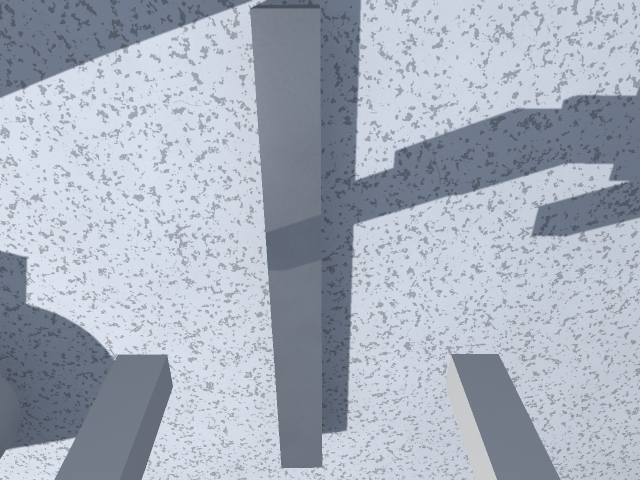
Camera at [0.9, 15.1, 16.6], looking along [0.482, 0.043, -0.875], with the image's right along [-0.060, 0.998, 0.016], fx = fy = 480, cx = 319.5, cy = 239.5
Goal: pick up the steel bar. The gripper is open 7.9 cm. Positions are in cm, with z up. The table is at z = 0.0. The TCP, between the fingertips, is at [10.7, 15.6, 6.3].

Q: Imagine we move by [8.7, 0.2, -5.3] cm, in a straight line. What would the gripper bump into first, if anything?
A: Nothing

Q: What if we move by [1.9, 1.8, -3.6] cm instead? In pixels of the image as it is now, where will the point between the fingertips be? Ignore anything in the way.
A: [354, 337]

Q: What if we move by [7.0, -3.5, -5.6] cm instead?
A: [225, 389]

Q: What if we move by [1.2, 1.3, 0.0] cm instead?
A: [351, 398]

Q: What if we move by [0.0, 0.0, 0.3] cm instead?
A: [309, 373]

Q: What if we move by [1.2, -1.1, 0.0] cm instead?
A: [269, 394]

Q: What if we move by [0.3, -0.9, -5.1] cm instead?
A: [286, 276]
